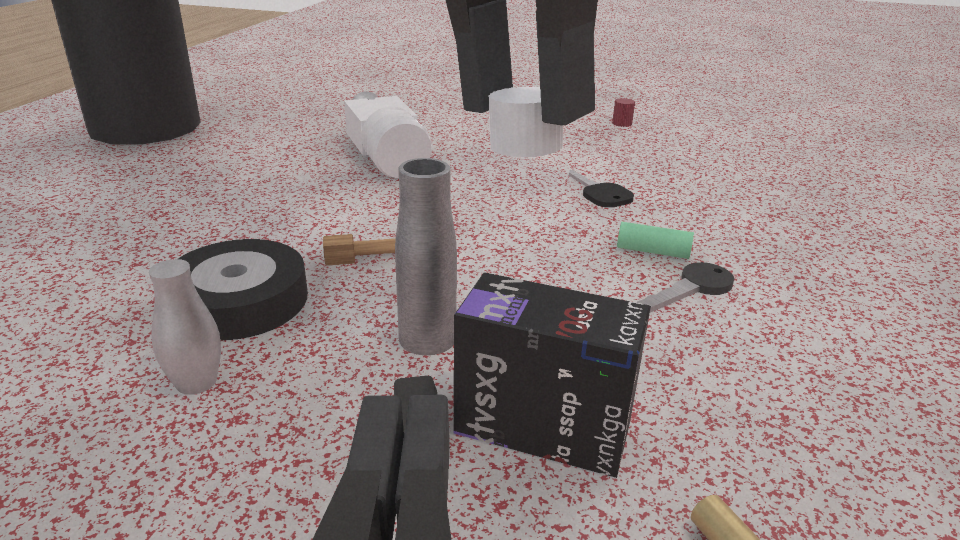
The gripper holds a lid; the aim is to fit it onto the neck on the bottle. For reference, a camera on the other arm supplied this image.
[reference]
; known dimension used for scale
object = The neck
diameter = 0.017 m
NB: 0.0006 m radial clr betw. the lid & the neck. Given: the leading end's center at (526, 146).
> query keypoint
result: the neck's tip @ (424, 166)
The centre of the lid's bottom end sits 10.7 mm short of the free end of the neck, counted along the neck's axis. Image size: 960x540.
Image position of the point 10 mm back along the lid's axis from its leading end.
(526, 114)
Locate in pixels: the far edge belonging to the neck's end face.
(426, 157)
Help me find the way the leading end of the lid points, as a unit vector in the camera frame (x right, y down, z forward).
[0.04, 0.89, 0.45]
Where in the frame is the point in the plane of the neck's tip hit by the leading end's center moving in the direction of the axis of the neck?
(524, 178)
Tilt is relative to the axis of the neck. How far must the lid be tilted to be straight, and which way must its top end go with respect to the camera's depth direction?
3 degrees, top end toward the camera
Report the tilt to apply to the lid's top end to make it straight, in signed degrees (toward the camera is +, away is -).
+3°
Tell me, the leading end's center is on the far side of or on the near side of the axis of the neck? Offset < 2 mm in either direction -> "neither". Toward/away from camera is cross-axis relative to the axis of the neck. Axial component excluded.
near side
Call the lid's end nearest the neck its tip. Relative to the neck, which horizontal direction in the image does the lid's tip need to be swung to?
Left
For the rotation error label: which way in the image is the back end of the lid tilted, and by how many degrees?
Left, 4°
